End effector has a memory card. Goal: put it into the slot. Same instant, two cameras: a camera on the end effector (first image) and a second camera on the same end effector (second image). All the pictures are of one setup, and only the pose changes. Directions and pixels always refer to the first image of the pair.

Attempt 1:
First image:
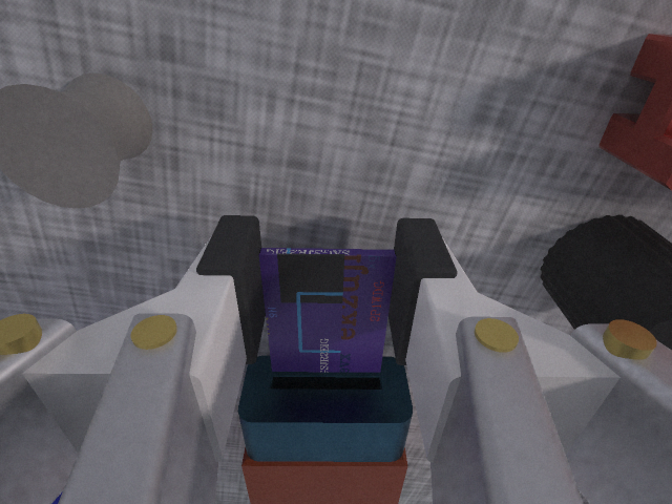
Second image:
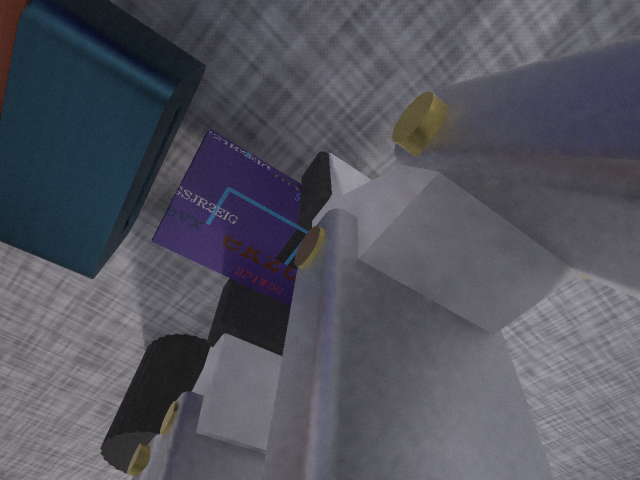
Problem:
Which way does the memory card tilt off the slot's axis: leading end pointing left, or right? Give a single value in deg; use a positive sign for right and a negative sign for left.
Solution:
0

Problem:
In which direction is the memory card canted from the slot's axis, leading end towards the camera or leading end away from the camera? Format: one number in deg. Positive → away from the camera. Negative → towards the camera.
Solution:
0

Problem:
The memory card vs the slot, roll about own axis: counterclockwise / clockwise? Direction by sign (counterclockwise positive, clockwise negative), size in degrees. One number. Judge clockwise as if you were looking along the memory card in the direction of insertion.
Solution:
0

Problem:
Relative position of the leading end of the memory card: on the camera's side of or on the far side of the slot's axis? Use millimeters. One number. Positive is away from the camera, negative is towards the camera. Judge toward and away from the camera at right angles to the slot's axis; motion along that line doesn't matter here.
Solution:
0.0

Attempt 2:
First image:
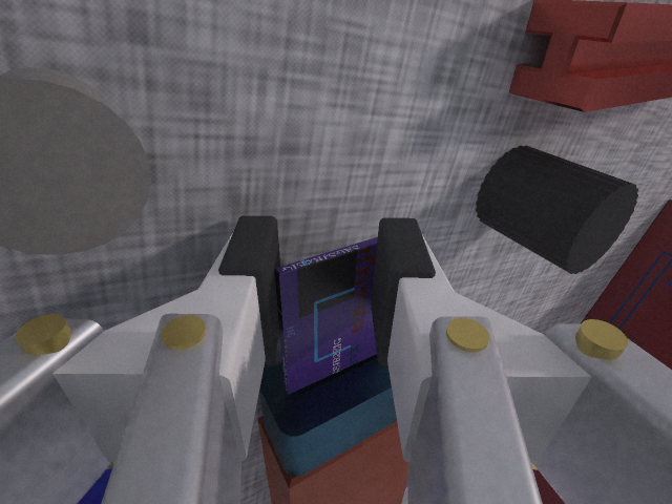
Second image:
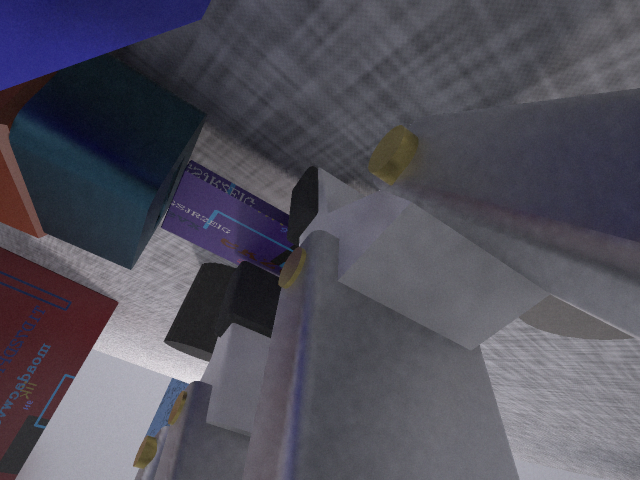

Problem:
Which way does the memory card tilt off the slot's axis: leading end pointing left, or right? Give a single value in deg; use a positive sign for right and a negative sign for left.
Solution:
0

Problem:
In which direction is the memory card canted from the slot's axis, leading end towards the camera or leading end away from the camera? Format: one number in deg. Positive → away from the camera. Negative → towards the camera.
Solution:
0

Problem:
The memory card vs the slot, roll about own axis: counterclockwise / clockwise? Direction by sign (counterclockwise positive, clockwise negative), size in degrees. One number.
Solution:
0

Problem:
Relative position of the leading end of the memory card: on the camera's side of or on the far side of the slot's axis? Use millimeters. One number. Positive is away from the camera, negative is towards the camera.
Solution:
-1.8
